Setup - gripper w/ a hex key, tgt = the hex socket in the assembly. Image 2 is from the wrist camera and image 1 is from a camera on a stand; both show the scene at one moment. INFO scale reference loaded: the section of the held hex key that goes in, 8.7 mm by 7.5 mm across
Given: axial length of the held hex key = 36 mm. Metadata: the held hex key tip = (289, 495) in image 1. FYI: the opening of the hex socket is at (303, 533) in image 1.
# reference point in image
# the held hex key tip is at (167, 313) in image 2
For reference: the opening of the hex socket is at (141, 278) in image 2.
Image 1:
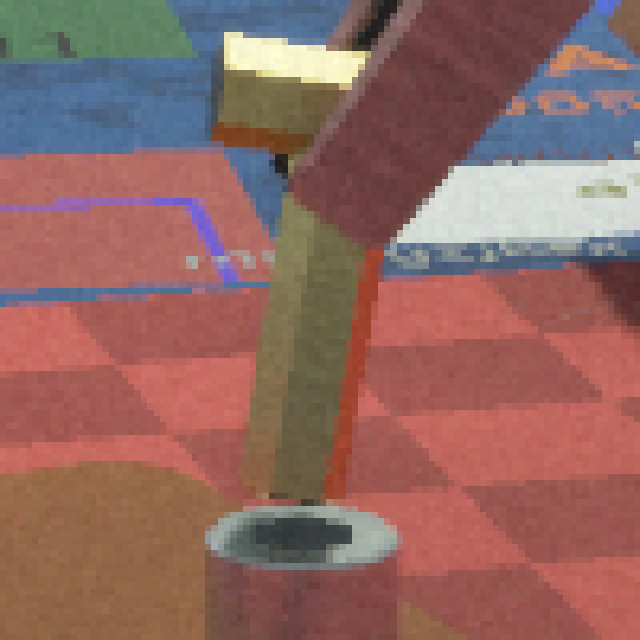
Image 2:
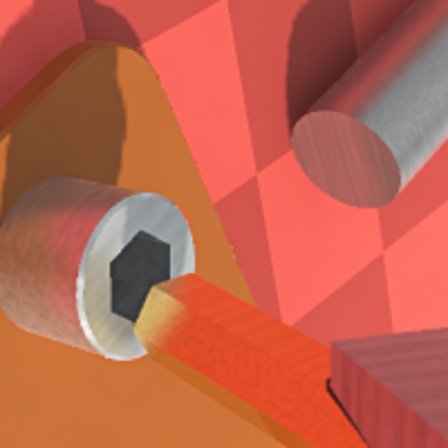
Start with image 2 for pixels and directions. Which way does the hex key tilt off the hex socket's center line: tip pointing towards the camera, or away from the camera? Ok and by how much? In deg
5° away
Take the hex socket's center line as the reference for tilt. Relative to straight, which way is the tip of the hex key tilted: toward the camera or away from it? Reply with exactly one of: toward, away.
away
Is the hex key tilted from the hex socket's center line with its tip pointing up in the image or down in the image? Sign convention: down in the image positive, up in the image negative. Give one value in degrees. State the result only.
-11
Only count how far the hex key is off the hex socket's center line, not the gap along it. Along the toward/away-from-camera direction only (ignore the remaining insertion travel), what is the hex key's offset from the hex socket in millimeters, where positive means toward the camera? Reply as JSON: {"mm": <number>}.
{"mm": -2.3}
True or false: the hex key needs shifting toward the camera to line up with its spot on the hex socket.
True
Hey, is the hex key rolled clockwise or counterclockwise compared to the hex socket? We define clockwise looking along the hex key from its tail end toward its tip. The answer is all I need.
clockwise
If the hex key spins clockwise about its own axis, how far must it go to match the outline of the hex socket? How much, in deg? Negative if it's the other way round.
-23
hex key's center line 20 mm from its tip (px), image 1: (329, 251)
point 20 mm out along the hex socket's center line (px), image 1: (305, 293)
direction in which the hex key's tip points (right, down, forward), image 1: [-0.16, 0.97, 0.19]
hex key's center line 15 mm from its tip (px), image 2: (286, 385)
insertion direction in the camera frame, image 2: [-0.61, -0.17, 0.77]
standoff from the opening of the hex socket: 2.1 mm
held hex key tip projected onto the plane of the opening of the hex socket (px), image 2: (149, 309)
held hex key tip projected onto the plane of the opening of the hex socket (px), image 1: (288, 520)
